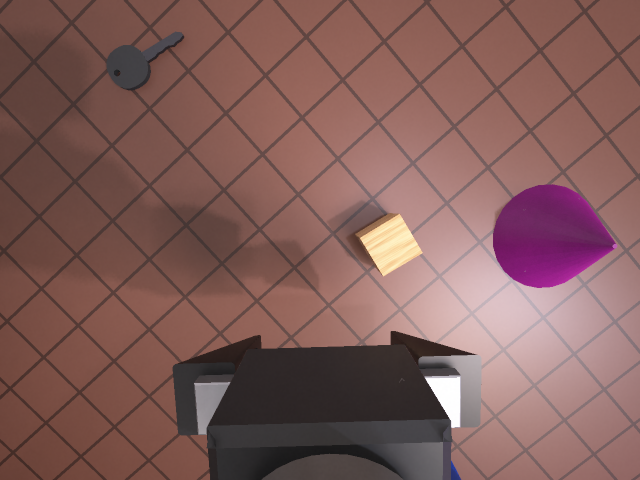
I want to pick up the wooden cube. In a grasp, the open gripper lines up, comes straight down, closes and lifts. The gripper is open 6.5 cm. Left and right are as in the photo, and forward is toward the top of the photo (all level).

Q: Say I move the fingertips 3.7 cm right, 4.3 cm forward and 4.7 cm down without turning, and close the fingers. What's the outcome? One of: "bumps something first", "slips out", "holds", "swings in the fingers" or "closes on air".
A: holds

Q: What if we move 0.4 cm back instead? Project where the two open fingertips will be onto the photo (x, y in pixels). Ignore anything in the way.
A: (261, 350) and (390, 346)

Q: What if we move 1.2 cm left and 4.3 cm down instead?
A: (255, 314) and (356, 311)

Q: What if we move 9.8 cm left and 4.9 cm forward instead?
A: (60, 246) and (192, 241)
